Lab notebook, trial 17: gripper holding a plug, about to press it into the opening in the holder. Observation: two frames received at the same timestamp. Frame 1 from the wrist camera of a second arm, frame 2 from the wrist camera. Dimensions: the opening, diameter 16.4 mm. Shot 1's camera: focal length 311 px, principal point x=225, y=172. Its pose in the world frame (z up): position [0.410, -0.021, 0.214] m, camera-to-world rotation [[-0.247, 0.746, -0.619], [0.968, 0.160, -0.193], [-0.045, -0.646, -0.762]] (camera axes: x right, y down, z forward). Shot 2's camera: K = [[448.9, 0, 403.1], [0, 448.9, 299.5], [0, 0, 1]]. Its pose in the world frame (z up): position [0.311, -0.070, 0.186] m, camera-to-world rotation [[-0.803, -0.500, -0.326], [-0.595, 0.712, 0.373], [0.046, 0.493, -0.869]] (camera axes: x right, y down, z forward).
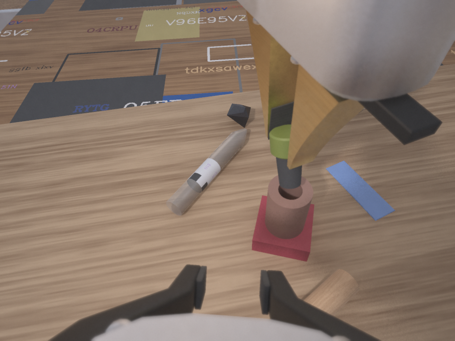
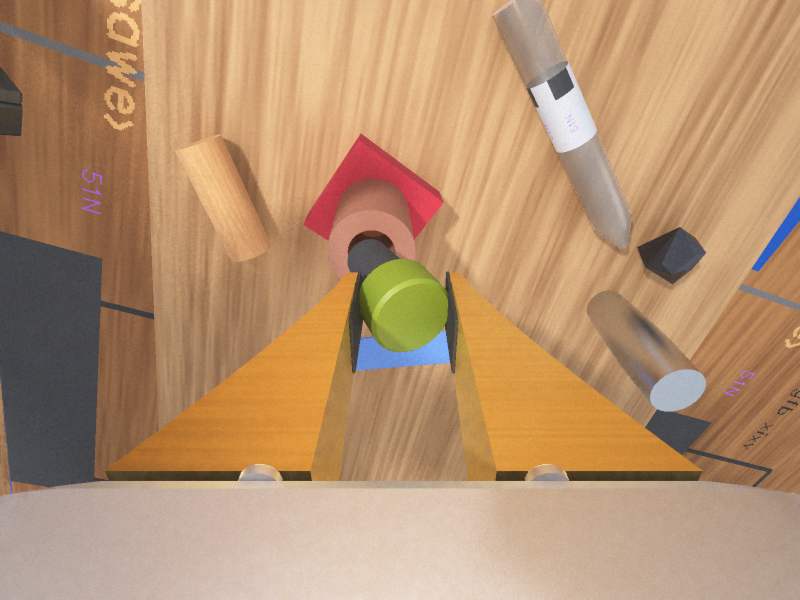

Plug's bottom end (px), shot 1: x=290, y=183
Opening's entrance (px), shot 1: x=290, y=189
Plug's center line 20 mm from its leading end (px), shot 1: x=289, y=155
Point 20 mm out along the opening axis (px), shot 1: x=293, y=170
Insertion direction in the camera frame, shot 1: [0.04, 0.65, 0.76]
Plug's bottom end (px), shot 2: x=368, y=259
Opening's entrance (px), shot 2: x=371, y=252
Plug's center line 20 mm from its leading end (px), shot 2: x=390, y=288
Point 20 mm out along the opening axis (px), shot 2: x=370, y=279
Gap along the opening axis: 9.7 mm
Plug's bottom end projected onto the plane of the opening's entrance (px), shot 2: x=368, y=247
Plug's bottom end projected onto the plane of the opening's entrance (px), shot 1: x=288, y=191
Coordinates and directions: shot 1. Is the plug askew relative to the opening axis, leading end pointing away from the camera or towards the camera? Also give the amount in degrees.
18 deg towards
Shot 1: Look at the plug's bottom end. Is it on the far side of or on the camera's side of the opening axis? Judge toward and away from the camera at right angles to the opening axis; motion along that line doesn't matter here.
Camera's side
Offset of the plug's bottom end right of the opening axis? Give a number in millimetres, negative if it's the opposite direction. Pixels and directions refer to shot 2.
-1.1
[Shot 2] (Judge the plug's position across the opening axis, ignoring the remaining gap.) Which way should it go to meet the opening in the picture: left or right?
Right
